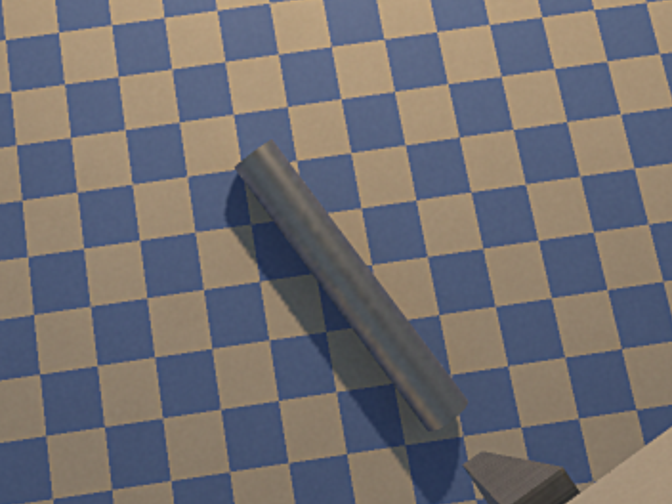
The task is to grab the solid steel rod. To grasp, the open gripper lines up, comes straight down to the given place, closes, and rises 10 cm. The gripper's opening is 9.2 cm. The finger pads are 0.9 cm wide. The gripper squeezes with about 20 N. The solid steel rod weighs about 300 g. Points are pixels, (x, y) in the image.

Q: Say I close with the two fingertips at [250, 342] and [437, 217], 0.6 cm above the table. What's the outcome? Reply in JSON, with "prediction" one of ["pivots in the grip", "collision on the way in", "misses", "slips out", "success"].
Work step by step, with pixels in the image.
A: Way in: clear.
The fingers overlap it by 1.4 cm from their tips.
Width at the pads: 2.0 cm
Once gripped, the pads press on it head-on.
Weight: about 300 g
Center of mass: [347, 279], 0.0 cm horizontally from the middle of where it's gripped
The pads can hold that.
Answer: {"prediction": "success"}
